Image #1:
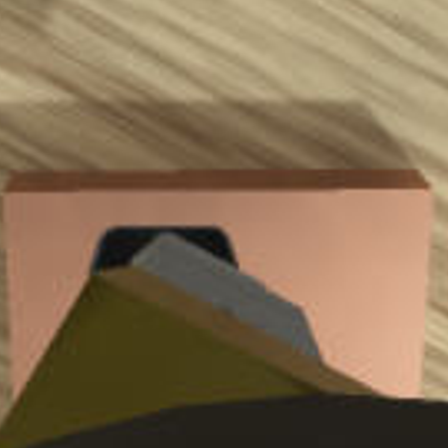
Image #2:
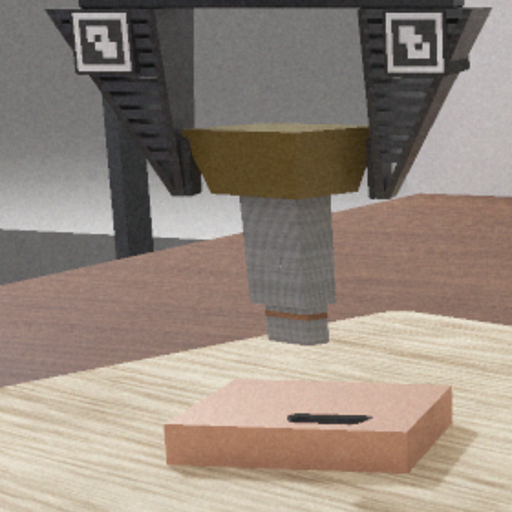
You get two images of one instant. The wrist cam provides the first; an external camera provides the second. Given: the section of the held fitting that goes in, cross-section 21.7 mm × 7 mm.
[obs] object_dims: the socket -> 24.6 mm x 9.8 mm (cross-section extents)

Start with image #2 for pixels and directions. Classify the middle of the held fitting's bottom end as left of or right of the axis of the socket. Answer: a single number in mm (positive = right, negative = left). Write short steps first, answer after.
Tip at (296, 341), socket at (327, 419)
Gap along the axis ≈ 24.8 mm
Pushed straight in, it lands at (300, 423)
Its miss has a component of 27.1 px left
Scale that way ≈ 3.41 px/mm
Offset = 27.1 / 3.41 = 7.9 mm
Answer: -7.9
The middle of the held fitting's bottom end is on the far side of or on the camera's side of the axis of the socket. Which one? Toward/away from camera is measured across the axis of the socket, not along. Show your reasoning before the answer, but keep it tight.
Image #2: tip at (296, 341), socket at (327, 419)
Image #1: tip at (204, 275), socket at (164, 257)
Let g be the gap along the axis, d the offset away from image #2's camera, and s the offset to the right in image #2
s ≈ -7.9 mm
In image #2 it looks 23.0 mm out along the axis: 0.97 g + 0.24 d = 23.0
In image #1 it looks 2.6 mm out along the axis: 0.36 g + 0.88 d + 0.3 s = 2.6
Solving: g = 24.8 mm, d = -4.5 mm
Answer: camera's side
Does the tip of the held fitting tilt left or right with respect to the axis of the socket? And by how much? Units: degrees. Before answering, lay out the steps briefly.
Tip at (296, 341)
50 mm back along its center line: (282, 166)
If it were straight, that would be at (286, 166)
The difference has a component of 4.0 px left
At about 3.61 px/mm, that's 4.0 / 3.61 = 1.1 mm
Its rear end leans asin(1.1 / 50) = 1° that way, so its tip points right
Answer: right, 1°
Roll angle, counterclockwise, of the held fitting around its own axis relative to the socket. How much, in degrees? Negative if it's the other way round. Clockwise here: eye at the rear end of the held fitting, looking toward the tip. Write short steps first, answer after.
Across its tip, its midline runs from (287, 343) to (304, 339)
Matched to the socket, that would run from (292, 343) to (299, 339)
So it's rolled about 30° clockwise
Answer: -30
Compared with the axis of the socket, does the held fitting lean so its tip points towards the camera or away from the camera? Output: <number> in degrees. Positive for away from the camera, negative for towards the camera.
0
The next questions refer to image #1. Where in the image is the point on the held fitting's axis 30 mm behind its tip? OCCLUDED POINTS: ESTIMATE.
(218, 370)
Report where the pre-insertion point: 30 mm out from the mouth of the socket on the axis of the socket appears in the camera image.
(163, 332)
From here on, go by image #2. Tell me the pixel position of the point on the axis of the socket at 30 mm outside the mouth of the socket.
(322, 320)
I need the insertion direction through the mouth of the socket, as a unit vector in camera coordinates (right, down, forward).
[0.00, 0.96, 0.29]
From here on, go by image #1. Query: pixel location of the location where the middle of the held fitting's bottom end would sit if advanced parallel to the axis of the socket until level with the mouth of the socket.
(199, 220)
